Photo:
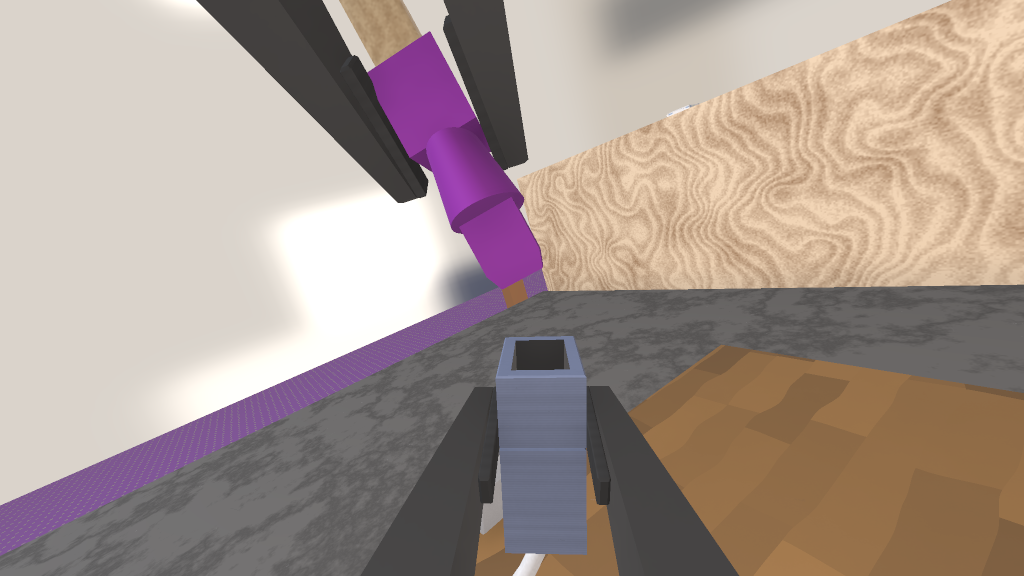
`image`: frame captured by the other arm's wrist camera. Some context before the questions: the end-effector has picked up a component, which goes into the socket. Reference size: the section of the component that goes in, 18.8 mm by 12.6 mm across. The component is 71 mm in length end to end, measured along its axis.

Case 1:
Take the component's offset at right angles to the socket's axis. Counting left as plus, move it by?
-3.2 mm
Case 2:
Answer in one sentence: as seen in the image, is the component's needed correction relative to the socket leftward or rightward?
Its needed correction is rightward.
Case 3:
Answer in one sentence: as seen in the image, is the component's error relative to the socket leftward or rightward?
Its error is leftward.
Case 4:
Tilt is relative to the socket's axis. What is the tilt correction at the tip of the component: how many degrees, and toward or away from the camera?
7° away from the camera
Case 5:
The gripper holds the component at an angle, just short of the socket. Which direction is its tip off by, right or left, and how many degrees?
Right, 27 degrees
